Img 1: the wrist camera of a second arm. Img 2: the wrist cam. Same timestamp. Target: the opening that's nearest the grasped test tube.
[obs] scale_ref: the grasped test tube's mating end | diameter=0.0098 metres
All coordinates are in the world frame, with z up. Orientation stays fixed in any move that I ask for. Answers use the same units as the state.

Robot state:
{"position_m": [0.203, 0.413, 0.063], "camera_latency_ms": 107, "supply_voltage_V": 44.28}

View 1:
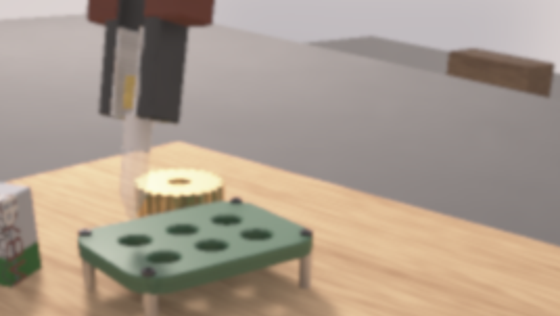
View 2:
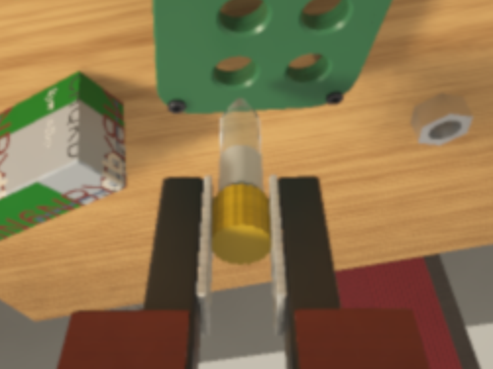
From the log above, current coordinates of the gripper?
[0.203, 0.413, 0.063]

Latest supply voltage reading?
44.28 V

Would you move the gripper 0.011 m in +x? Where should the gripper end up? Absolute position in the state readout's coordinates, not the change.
[0.214, 0.413, 0.063]
